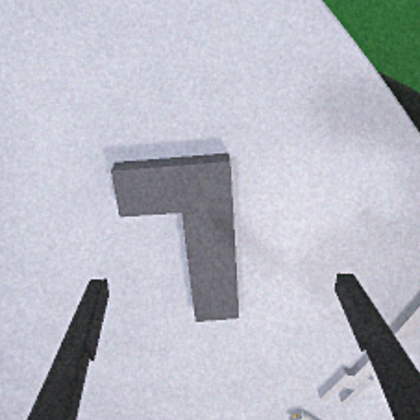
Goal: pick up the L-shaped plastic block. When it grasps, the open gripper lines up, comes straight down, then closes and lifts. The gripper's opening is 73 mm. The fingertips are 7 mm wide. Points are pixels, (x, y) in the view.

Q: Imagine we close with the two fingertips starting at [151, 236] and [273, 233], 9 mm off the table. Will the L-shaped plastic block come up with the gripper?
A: Yes
